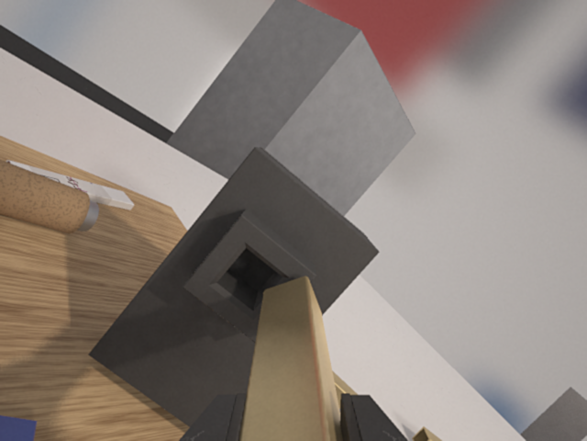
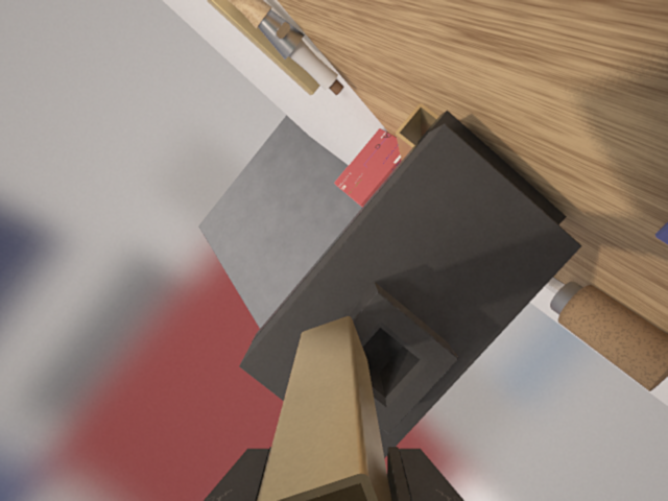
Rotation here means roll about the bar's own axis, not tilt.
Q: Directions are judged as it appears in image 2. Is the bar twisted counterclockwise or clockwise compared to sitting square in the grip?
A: counterclockwise
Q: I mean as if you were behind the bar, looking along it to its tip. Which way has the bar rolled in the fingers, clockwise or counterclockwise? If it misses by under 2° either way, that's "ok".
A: counterclockwise
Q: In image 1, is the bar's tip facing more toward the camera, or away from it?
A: away
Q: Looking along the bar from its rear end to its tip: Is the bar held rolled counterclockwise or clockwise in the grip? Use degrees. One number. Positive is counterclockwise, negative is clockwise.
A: +20
